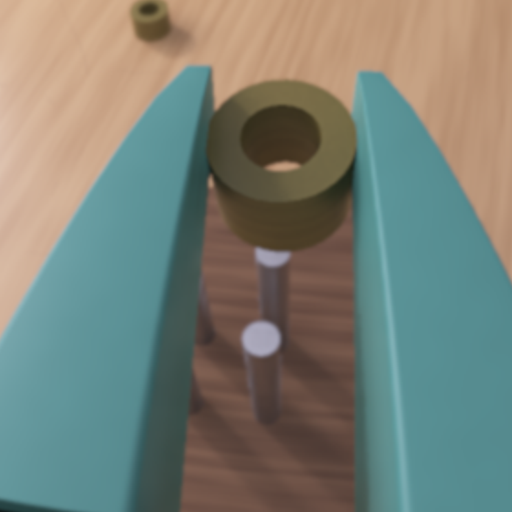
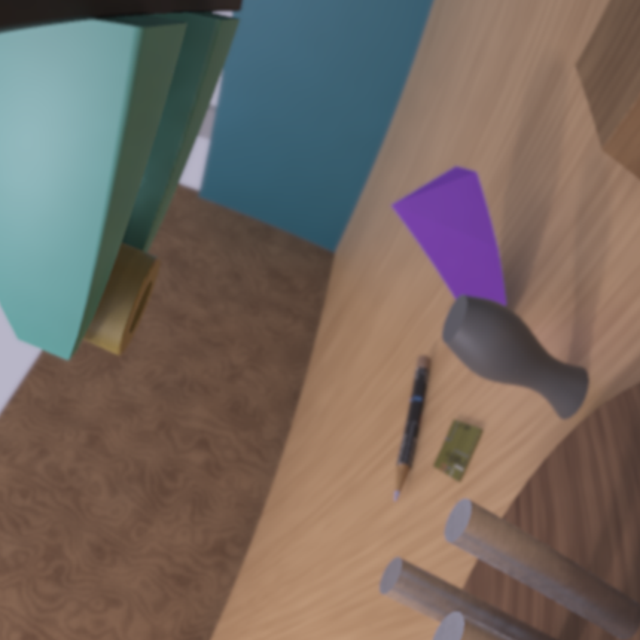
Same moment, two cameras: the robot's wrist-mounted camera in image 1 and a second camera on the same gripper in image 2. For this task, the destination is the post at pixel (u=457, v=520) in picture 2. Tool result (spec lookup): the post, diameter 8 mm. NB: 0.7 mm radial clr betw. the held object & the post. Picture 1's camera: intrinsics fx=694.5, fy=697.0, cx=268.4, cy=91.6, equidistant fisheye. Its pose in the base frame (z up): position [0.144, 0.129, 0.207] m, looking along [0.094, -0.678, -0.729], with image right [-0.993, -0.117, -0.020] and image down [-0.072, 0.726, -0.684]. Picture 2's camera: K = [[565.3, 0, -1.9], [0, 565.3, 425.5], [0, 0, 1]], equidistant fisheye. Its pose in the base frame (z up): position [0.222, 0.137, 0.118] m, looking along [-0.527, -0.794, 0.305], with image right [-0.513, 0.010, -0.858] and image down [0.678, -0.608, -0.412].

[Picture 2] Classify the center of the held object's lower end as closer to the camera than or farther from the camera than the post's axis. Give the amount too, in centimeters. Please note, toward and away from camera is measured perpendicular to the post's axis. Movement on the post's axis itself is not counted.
0.0 cm
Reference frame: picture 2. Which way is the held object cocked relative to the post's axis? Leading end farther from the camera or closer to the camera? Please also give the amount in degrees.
Farther, 3 degrees
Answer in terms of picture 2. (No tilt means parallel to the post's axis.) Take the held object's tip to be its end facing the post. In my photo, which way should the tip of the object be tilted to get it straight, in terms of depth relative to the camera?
Toward the camera
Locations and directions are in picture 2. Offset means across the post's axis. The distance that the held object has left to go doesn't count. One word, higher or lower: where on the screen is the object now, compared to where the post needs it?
higher
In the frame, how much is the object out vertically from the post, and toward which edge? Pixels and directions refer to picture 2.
9 mm, toward the top edge
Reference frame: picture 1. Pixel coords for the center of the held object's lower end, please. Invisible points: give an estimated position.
(284, 192)
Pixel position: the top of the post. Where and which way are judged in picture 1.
(261, 338)
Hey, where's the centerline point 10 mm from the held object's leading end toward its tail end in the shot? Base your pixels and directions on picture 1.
(281, 147)
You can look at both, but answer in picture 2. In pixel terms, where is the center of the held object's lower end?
(141, 307)
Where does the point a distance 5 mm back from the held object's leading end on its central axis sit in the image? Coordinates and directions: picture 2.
(113, 295)
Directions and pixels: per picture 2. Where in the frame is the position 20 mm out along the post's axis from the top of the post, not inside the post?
(366, 472)
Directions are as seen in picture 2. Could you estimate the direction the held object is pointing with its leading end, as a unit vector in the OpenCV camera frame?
[0.87, 0.42, -0.25]
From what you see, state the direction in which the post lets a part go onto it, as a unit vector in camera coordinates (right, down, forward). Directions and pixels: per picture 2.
[0.86, 0.41, -0.31]
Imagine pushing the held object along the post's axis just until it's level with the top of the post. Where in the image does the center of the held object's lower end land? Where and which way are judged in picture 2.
(481, 472)
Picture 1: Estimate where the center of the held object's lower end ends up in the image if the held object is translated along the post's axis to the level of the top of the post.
(284, 370)
